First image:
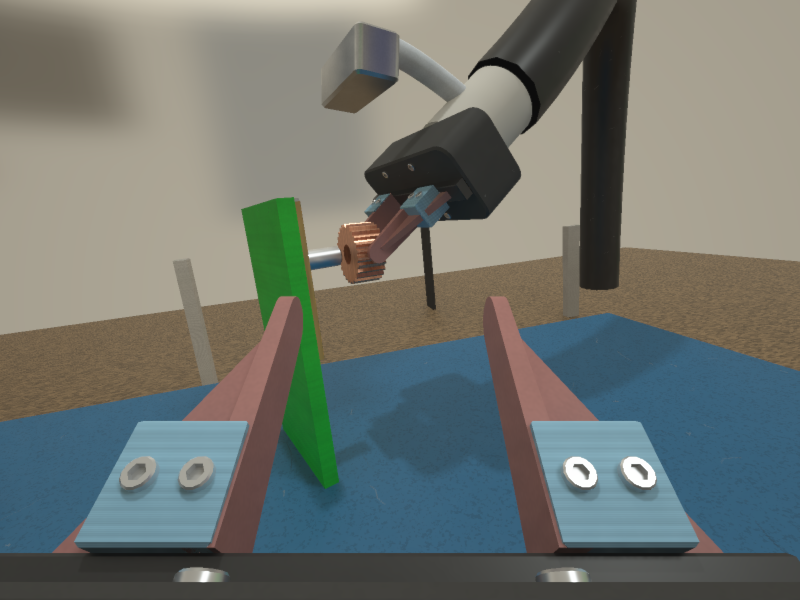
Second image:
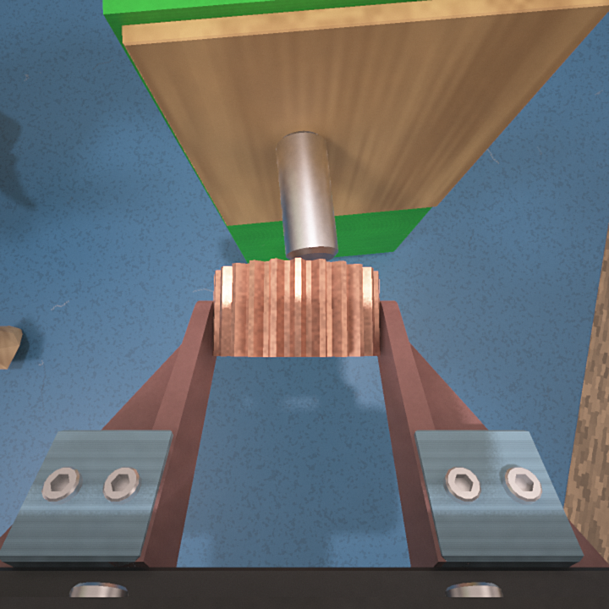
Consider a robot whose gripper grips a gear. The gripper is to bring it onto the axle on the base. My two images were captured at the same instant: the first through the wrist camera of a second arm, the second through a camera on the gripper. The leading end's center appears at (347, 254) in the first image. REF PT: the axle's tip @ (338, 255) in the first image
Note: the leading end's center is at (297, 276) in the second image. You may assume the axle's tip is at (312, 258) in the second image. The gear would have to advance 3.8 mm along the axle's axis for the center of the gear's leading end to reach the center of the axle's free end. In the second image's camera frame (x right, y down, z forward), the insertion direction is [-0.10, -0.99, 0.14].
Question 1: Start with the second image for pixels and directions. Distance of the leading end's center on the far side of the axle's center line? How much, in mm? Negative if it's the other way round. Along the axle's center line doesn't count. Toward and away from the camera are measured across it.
-0.3
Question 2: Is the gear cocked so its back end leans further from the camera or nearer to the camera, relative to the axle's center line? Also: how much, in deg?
further, 1°
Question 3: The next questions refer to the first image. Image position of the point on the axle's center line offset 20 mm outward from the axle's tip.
(368, 250)
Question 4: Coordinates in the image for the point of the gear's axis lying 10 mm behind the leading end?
(362, 252)
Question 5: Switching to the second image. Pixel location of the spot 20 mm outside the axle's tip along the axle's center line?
(321, 348)
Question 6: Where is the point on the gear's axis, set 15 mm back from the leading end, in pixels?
(296, 345)
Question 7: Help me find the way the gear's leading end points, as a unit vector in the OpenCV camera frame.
[0.00, -0.99, 0.11]
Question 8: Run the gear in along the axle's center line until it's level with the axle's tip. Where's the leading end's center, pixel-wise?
(295, 260)
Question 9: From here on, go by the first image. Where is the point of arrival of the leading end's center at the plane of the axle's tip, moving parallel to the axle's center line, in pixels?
(341, 255)
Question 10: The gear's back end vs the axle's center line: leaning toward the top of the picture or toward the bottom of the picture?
down
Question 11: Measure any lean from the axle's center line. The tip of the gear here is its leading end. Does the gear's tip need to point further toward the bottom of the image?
Yes
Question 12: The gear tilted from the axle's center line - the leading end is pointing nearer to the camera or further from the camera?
further
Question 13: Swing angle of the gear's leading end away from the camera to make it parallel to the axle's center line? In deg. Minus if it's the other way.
-5
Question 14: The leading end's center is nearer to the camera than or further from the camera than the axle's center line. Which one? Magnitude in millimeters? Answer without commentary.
nearer, 3.8 mm
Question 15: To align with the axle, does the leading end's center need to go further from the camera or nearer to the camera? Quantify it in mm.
further, 3.8 mm
